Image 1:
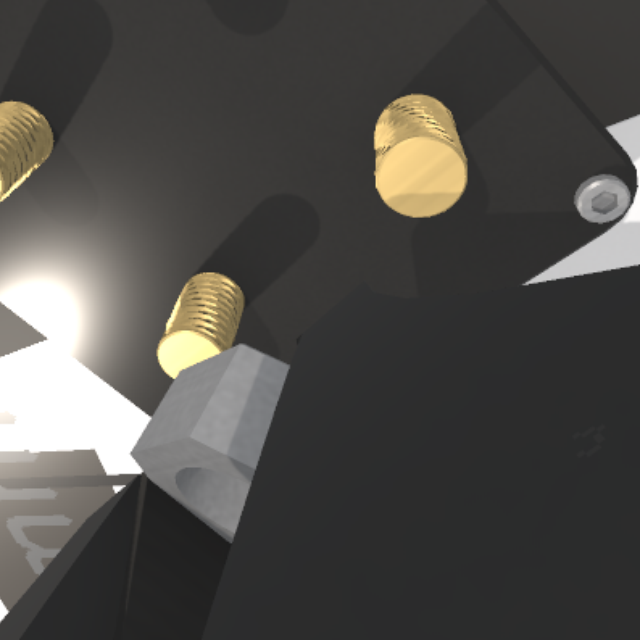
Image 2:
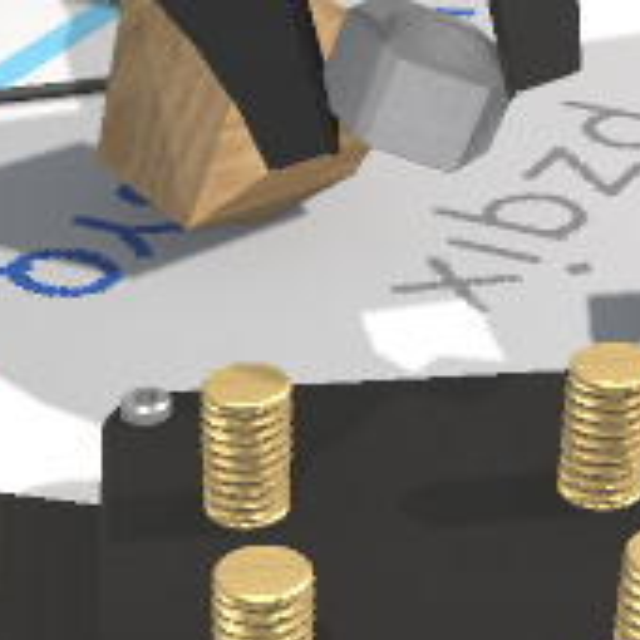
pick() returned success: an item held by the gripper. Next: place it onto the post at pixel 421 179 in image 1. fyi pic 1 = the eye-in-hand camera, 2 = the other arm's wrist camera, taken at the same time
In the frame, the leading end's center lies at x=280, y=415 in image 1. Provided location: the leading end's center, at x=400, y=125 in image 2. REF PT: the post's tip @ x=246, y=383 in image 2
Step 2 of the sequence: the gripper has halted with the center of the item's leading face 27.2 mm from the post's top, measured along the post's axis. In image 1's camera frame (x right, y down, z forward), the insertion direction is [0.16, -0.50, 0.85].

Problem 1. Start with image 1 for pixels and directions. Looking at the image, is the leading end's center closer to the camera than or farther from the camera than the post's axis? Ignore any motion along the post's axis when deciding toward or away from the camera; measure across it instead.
farther

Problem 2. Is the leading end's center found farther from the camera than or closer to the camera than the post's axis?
farther

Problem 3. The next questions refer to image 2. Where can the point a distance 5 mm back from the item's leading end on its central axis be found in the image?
x=421, y=75

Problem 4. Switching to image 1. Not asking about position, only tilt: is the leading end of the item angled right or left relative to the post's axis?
right

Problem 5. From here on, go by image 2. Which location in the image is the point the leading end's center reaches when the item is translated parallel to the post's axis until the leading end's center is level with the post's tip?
x=390, y=383

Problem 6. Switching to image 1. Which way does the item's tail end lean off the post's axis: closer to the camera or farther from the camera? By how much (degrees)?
farther, 14°

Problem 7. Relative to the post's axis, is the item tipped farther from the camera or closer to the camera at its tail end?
farther

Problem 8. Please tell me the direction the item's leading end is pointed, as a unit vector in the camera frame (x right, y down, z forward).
[0.41, -0.66, 0.63]

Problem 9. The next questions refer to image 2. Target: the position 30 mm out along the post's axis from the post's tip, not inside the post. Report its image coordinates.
x=243, y=98

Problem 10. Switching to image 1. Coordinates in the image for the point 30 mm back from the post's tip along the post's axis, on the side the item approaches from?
x=449, y=358

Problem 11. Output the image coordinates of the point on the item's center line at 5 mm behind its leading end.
x=256, y=467

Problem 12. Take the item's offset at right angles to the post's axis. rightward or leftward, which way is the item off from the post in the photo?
leftward

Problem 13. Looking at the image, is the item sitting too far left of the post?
Yes

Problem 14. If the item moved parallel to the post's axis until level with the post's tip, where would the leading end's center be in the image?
x=308, y=249

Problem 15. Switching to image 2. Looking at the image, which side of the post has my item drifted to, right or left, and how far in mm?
Right, 15 mm

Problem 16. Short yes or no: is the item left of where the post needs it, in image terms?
No

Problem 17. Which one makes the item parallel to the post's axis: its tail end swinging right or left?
left

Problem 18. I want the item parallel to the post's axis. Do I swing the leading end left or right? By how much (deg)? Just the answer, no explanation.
right, 21°
